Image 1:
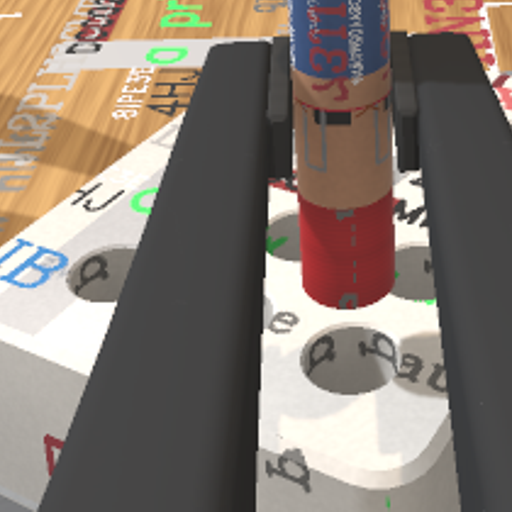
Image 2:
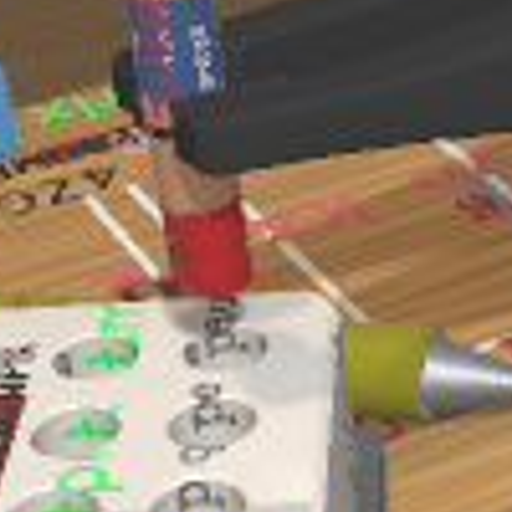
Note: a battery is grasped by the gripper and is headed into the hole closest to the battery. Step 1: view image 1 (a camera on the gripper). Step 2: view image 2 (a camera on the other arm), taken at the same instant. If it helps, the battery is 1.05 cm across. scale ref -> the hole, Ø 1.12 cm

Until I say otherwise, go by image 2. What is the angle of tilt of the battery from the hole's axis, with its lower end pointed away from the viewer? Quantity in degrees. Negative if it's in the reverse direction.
0
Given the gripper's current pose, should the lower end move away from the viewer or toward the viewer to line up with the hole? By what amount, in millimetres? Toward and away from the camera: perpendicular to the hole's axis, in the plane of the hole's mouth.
0.1 mm away
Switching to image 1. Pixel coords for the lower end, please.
(348, 281)
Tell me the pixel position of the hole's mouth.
(352, 356)
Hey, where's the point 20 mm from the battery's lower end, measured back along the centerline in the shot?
(343, 123)
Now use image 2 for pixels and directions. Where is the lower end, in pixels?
(213, 281)
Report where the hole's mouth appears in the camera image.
(224, 346)
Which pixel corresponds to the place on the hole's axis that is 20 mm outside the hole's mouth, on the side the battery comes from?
(203, 214)
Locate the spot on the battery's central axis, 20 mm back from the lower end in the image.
(191, 142)
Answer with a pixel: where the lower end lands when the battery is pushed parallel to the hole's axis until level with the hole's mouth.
(224, 347)
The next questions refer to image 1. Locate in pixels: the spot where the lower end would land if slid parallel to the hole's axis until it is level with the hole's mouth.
(351, 356)
